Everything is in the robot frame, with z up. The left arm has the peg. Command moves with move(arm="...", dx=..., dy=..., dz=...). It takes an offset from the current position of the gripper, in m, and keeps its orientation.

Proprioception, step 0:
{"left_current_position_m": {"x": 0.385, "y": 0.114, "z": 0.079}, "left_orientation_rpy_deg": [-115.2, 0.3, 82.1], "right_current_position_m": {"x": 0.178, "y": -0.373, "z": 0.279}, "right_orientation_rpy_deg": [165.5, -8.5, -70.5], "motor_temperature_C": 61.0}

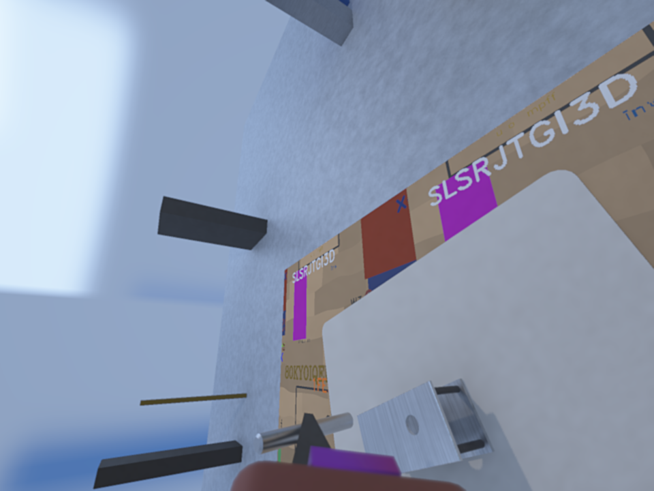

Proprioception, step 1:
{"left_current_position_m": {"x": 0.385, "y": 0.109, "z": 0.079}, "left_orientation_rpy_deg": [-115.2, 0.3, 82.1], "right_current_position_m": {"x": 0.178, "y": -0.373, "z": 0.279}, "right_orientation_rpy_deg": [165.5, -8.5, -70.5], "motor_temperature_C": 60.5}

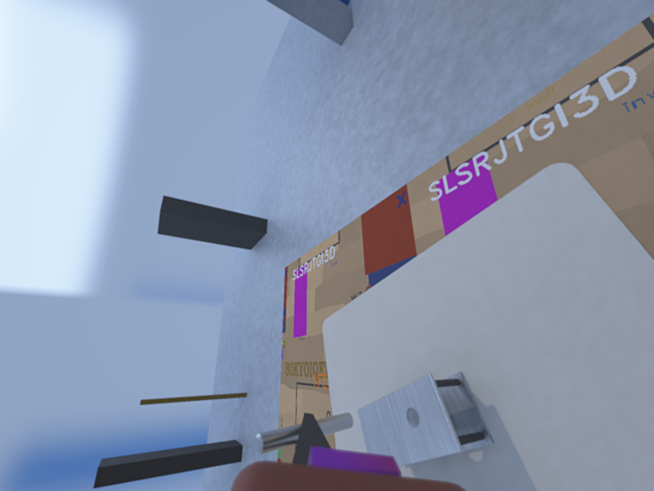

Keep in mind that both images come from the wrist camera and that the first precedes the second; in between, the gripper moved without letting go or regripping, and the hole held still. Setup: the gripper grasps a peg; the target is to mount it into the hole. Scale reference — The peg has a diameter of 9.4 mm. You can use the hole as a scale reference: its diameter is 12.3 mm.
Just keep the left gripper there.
move(arm="left", dx=0.000, dy=0.000, dz=0.000)
